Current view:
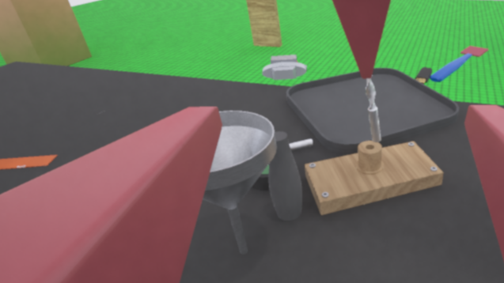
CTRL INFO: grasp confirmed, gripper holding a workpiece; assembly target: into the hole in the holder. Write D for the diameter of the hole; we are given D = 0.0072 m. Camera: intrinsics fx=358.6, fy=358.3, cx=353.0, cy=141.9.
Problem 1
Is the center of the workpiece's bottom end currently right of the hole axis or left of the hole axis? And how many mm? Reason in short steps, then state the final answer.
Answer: Leading end at [376, 140], hole at [369, 147]
Gap along the axis ≈ 6.9 mm
Pushed straight in, it lands at [376, 147]
Its miss has a component of 6.6 px right
Scale that way ≈ 1.29 px/mm
Offset = 6.6 / 1.29 = 5.1 mm
So: Right, 5.1 mm

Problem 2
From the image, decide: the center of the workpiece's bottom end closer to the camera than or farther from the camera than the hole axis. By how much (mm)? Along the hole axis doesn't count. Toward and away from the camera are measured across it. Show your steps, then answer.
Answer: Leading end at [376, 140], hole at [369, 147]
Gap along the axis ≈ 6.9 mm
Pushed straight in, it lands at [376, 147]
Its miss has a component of 0.8 px closer to the camera
Scale that way ≈ 0.7 px/mm
Offset = 0.8 / 0.7 = 1.1 mm
So: Closer, 1.1 mm

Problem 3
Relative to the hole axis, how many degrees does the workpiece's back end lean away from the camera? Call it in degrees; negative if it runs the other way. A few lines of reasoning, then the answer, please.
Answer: Leading end at [376, 140]
50 mm back along its center line: [368, 81]
If it were straight, that would be at [377, 79]
The difference has a component of 1.7 px closer to the camera
At about 0.56 px/mm, that's 1.7 / 0.56 = 3.0 mm
Its back end leans asin(3.0 / 50) = 3° that way, so its leading end points farther from the camera
So: -3

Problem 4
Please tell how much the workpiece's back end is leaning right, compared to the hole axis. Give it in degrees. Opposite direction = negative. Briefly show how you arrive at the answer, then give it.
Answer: Leading end at [376, 140]
50 mm back along its center line: [368, 81]
If it were straight, that would be at [377, 79]
The difference has a component of 8.7 px left
At about 1.45 px/mm, that's 8.7 / 1.45 = 6.0 mm
Its back end leans asin(6.0 / 50) = 7° that way, so its leading end points right
So: -7

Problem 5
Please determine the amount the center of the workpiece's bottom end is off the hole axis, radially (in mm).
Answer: 5.3 mm
